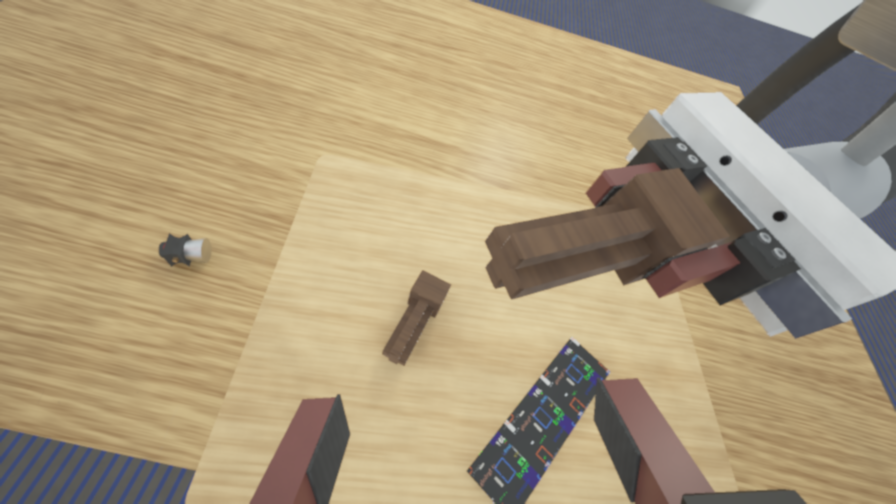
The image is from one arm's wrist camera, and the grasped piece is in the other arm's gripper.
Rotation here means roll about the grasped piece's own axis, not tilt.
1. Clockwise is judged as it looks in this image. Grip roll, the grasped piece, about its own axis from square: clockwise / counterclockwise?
clockwise
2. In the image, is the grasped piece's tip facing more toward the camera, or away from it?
toward
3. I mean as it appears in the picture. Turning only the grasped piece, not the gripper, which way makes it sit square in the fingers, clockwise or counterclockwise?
counterclockwise
